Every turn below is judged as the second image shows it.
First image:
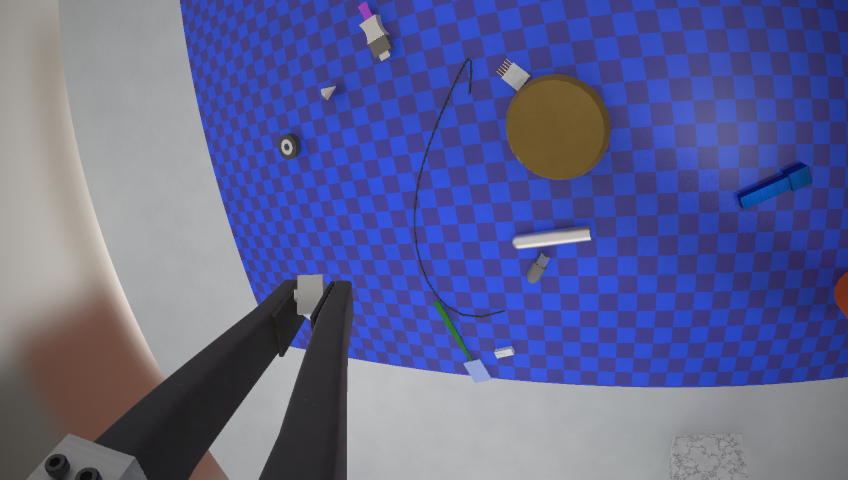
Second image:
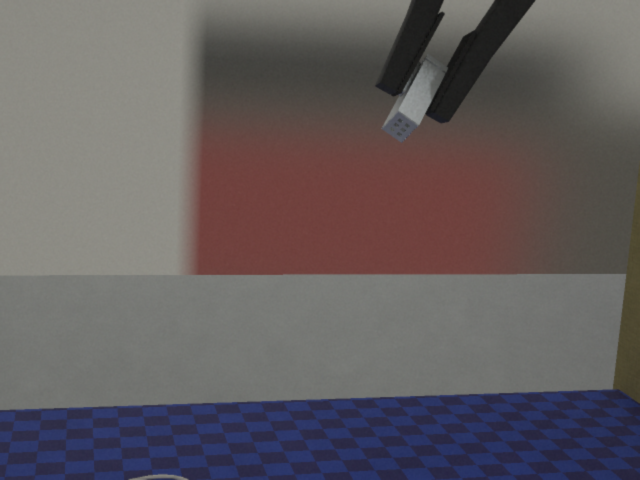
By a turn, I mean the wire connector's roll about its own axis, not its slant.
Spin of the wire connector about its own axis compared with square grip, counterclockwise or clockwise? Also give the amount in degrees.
clockwise, 4.2°

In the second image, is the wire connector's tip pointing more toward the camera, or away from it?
toward
